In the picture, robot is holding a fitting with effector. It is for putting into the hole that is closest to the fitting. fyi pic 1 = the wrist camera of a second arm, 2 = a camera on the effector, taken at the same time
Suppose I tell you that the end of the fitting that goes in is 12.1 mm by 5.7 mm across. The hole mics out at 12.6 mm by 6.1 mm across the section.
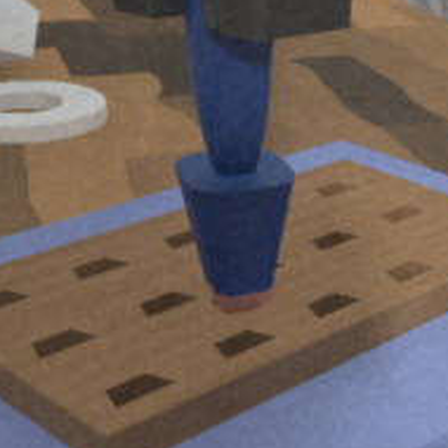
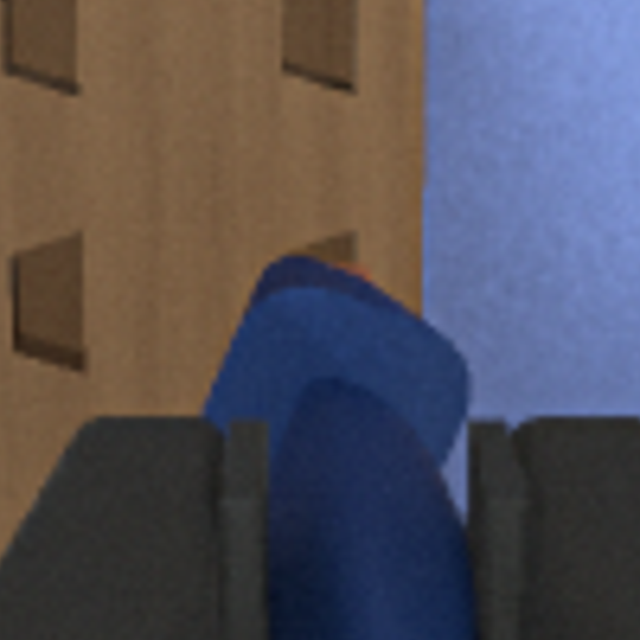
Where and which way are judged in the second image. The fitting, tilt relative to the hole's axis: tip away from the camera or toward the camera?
toward
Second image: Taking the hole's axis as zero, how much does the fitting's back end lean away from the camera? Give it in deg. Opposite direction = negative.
2
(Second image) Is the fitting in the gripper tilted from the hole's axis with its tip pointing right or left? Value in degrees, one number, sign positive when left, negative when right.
2
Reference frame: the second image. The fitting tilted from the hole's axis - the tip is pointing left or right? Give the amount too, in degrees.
left, 2°
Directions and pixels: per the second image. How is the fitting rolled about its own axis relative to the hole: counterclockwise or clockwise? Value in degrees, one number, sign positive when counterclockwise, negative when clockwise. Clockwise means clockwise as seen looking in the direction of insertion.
-23
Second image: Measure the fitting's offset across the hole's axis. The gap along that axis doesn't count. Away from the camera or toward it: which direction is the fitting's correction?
Away from the camera.
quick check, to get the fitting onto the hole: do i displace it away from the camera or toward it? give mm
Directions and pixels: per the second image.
away from the camera, 1.5 mm
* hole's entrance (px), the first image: [241, 342]
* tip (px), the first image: [239, 308]
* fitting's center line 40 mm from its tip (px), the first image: [231, 88]
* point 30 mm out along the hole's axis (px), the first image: [234, 185]
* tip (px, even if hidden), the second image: [303, 306]
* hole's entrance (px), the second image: [319, 301]
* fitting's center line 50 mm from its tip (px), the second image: [361, 570]
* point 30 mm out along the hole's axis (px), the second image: [334, 420]
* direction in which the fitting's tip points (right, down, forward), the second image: [-0.07, -0.25, 0.97]
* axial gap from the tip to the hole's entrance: 6.0 mm
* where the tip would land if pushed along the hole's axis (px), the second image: [301, 286]
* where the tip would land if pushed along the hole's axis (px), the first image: [241, 337]
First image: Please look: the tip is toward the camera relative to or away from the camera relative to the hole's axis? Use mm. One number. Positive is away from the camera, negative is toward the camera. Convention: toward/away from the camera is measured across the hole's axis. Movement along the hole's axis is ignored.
2.0
